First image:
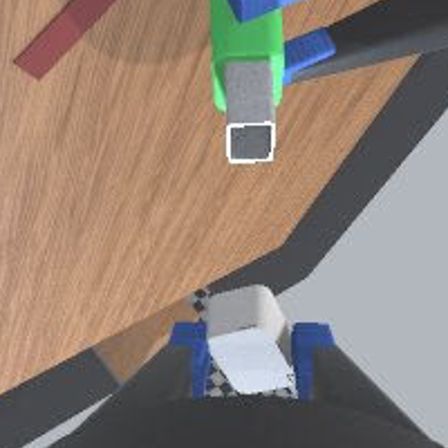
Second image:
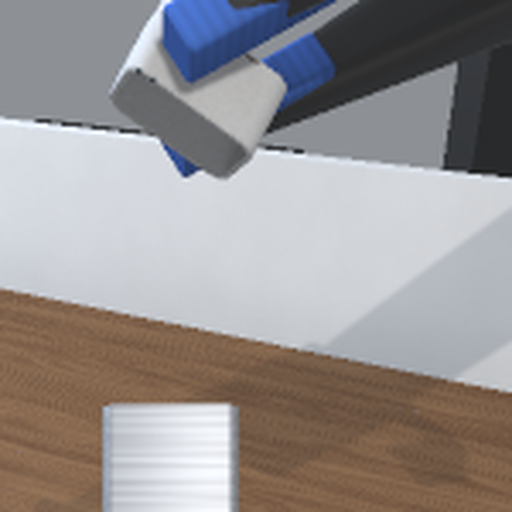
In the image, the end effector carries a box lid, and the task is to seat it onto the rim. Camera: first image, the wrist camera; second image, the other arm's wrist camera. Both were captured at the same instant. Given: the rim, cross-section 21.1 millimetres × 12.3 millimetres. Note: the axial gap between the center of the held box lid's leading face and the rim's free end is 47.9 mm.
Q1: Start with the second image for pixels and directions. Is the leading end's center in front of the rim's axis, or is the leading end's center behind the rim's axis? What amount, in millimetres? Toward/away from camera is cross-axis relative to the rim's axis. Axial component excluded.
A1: 1.8 mm behind
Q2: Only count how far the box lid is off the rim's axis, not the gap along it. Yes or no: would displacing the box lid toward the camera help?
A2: Yes
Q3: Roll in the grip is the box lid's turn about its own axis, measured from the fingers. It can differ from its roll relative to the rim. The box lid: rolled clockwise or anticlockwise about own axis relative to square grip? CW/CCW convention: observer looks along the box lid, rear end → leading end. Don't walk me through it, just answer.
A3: anticlockwise
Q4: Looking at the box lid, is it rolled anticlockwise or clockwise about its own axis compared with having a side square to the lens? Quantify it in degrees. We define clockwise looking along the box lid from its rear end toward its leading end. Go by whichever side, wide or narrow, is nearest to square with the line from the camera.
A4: 7° anticlockwise
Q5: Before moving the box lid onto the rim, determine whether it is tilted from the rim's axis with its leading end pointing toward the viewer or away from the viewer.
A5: toward
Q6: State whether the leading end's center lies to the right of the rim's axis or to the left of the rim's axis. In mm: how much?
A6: 1.4 mm right
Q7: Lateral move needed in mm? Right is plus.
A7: -1.4 mm
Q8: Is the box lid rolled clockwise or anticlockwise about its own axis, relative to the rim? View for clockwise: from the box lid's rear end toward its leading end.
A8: anticlockwise
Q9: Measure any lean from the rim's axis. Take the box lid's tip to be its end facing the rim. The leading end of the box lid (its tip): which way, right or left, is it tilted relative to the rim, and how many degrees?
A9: Left, 26°
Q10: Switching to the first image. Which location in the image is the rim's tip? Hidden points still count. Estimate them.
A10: (250, 143)
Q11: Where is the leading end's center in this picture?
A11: (252, 320)
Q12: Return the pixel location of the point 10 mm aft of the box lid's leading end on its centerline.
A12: (252, 352)
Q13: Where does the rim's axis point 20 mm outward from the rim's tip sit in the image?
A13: (254, 215)
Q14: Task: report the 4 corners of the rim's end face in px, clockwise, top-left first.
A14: (226, 124), (276, 122), (272, 161), (228, 162)
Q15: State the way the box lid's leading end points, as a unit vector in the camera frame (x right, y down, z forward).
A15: [0.02, -0.79, 0.62]
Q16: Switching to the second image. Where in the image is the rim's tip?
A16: (170, 413)
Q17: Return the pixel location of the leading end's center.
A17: (179, 127)
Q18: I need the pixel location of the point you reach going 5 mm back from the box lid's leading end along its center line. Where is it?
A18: (192, 101)
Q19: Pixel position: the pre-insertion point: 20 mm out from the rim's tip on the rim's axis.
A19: (170, 290)
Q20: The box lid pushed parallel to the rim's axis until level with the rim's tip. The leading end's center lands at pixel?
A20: (179, 416)
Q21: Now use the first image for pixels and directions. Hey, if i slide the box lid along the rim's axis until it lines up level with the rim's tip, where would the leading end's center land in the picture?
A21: (243, 141)
